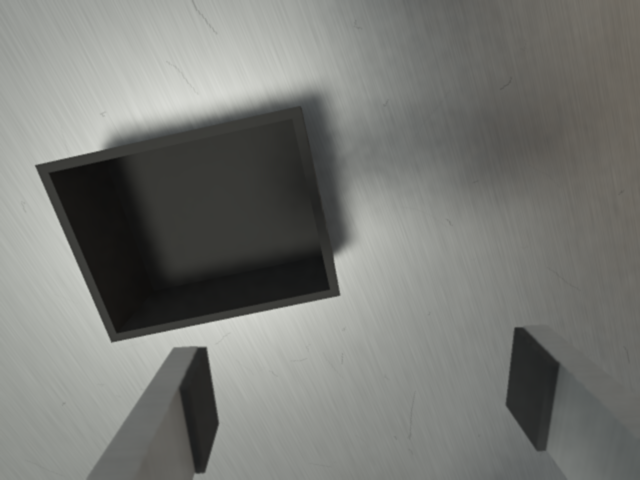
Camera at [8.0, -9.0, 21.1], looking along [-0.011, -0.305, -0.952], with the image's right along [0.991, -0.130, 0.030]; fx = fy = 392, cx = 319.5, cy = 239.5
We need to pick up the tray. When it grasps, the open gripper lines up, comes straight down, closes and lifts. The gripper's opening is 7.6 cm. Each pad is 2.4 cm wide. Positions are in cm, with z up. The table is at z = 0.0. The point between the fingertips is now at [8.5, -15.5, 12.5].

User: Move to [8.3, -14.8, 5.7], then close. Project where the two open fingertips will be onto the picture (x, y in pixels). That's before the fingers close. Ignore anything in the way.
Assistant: [241, 264] and [422, 253]

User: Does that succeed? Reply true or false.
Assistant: false

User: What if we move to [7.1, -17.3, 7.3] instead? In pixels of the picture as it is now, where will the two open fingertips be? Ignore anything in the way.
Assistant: [217, 340] and [407, 328]

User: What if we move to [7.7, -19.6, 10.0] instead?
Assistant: [232, 437] and [448, 423]

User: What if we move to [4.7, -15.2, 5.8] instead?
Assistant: [159, 285] and [340, 274]

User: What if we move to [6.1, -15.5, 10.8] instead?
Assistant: [145, 358] and [399, 342]
